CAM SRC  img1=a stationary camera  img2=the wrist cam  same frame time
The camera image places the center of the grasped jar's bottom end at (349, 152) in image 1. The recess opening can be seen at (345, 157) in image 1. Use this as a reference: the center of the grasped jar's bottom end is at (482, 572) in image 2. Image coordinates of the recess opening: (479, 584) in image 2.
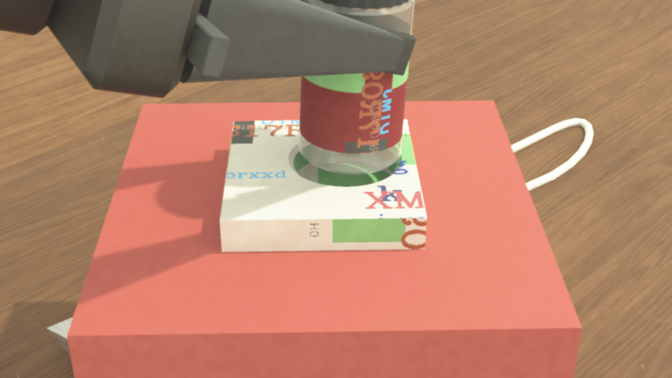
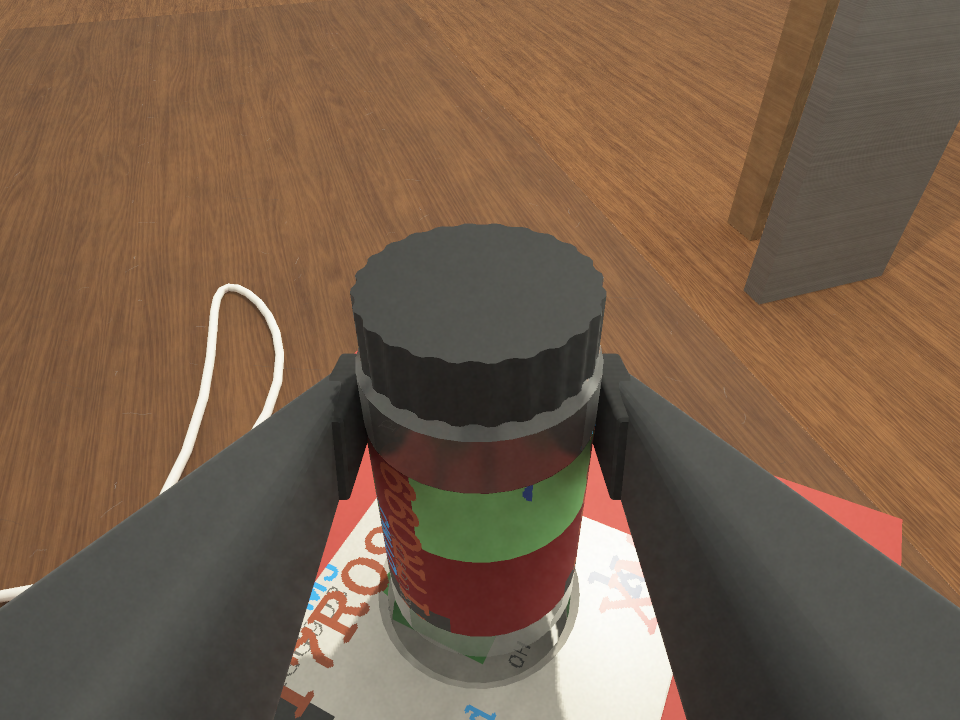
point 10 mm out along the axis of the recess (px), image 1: (345, 136)
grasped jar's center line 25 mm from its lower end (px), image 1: (353, 97)
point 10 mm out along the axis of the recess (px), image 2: (478, 561)
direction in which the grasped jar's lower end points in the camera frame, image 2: [0.01, 0.77, 0.63]
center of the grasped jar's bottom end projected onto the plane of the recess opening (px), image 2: (482, 578)
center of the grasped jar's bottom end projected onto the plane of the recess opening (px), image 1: (349, 157)
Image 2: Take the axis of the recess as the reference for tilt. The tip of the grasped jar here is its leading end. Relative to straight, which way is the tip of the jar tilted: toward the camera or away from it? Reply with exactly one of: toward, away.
toward
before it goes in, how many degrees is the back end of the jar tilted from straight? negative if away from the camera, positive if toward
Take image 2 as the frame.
-3°
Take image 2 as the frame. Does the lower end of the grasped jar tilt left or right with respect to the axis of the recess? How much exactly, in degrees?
0 deg
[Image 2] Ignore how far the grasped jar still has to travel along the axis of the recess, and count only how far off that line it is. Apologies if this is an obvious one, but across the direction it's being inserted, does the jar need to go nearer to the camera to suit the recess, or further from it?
nearer
